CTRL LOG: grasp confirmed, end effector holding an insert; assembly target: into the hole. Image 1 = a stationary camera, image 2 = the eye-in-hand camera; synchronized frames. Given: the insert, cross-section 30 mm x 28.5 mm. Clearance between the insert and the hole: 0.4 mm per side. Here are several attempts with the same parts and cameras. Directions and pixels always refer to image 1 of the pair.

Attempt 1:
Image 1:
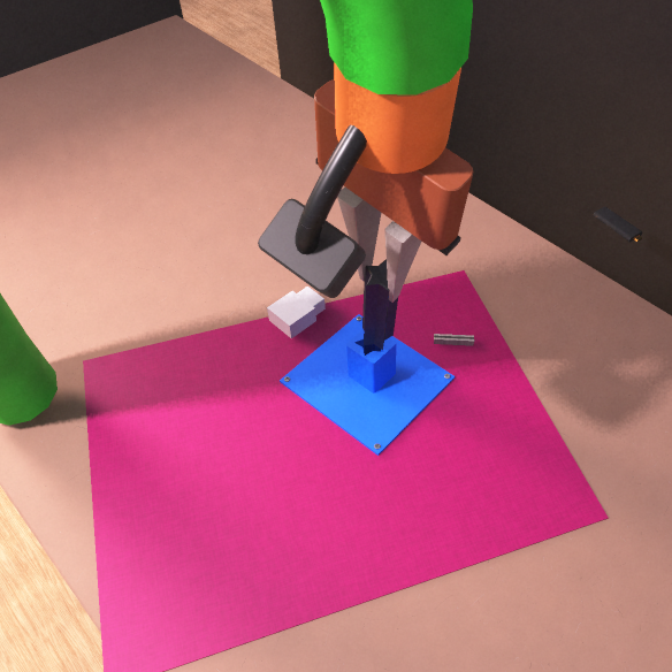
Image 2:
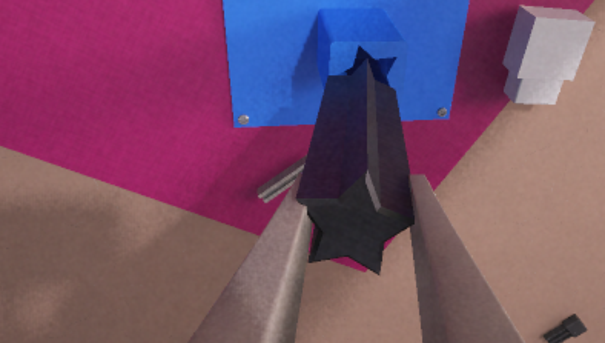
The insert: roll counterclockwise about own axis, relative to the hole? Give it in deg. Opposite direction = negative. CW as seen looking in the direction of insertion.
-27
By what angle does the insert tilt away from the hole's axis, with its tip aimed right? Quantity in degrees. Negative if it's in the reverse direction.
-2
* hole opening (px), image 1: [371, 343]
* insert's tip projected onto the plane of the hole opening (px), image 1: [376, 346]

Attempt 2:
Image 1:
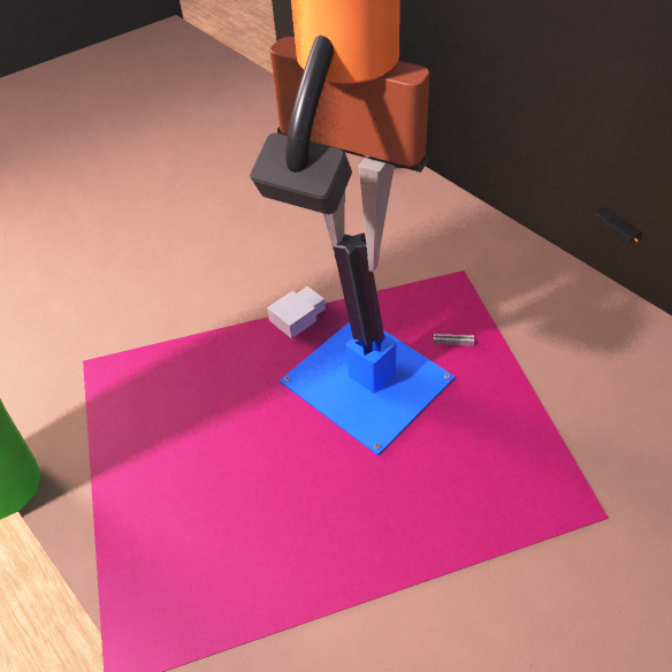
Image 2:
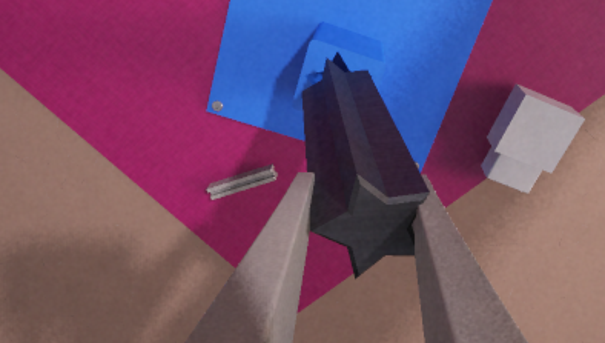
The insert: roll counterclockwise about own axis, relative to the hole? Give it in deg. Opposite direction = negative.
17
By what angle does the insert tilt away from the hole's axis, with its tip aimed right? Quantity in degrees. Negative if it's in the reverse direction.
7
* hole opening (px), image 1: [371, 343]
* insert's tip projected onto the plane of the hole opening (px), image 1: [370, 344]

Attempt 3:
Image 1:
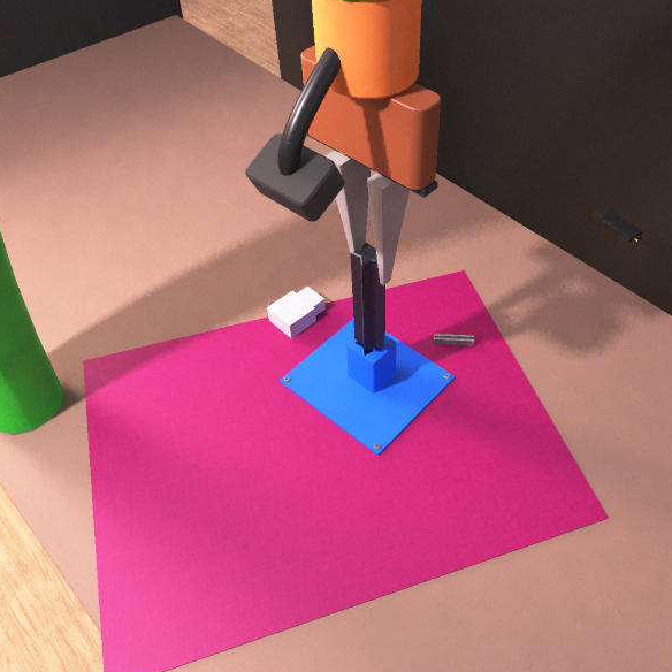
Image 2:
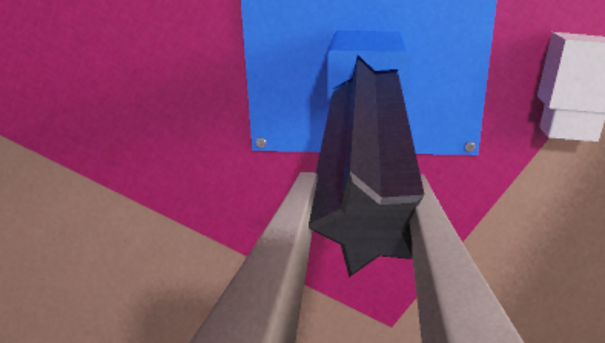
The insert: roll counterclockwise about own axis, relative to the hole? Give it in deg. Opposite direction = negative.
0
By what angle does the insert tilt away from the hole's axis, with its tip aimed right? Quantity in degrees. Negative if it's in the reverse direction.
0
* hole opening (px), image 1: [371, 343]
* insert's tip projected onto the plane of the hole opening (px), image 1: [371, 343]

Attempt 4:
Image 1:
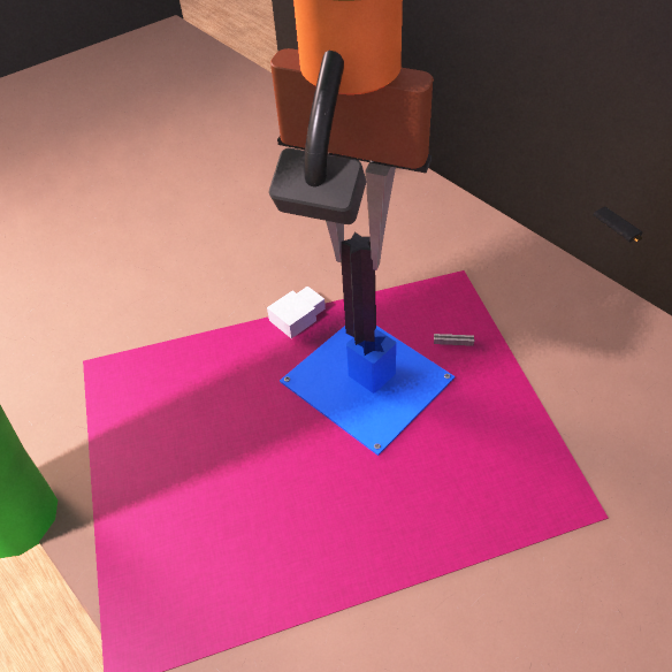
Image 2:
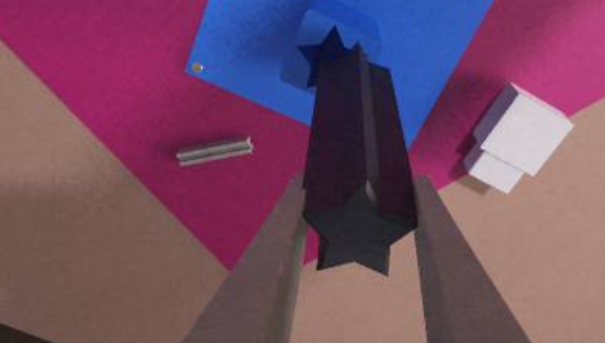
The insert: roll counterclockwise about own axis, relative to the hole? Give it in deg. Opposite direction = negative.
0
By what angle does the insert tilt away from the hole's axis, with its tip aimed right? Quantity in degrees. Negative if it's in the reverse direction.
0
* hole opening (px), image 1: [371, 343]
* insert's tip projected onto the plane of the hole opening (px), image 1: [362, 338]
